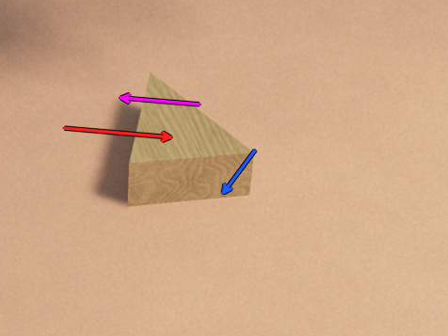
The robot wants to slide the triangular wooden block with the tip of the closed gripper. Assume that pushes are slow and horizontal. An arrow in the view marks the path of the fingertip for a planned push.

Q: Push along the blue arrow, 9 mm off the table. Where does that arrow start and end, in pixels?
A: From [254, 150] to [223, 192]

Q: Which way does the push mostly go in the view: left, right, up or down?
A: down

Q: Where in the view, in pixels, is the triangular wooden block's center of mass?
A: [175, 146]

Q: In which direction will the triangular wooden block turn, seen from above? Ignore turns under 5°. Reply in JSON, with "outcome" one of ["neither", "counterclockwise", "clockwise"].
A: {"outcome": "clockwise"}
